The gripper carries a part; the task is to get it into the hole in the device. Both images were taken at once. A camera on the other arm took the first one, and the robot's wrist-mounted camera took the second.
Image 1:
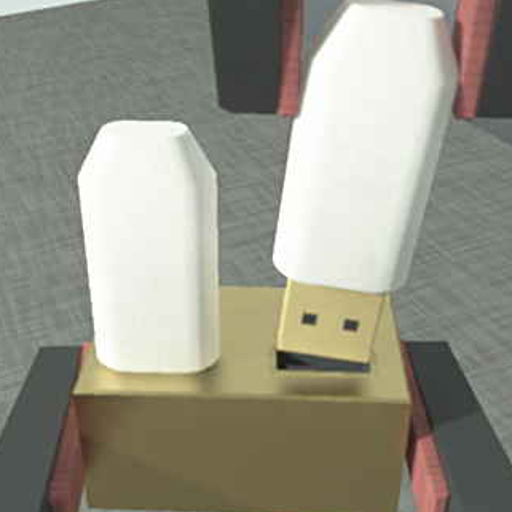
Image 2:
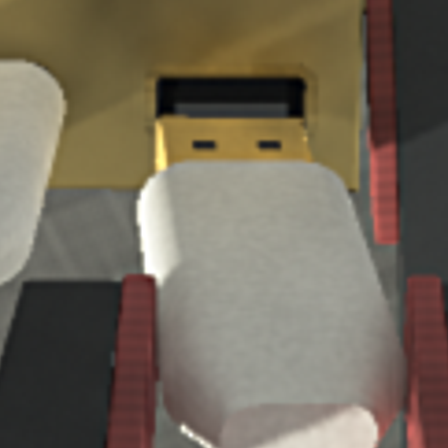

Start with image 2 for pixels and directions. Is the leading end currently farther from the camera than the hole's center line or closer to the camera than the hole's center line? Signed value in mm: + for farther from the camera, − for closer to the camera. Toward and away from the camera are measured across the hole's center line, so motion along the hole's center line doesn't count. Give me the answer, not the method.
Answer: 1.9
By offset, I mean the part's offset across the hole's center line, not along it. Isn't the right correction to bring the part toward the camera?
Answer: Yes
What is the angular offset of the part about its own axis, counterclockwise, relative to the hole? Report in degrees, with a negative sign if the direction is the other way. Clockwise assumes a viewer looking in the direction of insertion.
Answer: -2.8
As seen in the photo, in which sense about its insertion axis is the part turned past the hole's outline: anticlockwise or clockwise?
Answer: clockwise
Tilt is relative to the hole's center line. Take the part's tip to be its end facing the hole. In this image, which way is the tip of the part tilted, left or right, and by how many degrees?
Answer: Left, 6.6 degrees
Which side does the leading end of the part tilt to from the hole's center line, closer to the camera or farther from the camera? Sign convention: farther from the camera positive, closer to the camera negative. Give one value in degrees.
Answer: -2.2
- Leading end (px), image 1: (323, 346)
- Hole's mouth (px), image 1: (322, 360)
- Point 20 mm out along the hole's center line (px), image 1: (330, 230)
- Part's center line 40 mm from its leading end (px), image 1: (384, 52)
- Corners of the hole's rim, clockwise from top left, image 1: (276, 348), (368, 350), (371, 373), (275, 370)
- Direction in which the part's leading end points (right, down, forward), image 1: [-0.11, 0.83, 0.55]
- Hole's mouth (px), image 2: (231, 104)
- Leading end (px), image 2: (228, 141)
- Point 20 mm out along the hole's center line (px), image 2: (227, 200)
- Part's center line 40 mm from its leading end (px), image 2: (289, 396)
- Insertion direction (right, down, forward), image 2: [-0.01, -0.36, 0.93]
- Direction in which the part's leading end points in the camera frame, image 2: [-0.13, -0.40, 0.91]
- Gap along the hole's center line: 3.6 mm
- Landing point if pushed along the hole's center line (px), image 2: (229, 125)
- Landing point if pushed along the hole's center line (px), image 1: (321, 368)
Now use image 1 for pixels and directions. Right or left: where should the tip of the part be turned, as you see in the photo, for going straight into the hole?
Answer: right
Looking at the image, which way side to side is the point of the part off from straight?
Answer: Left
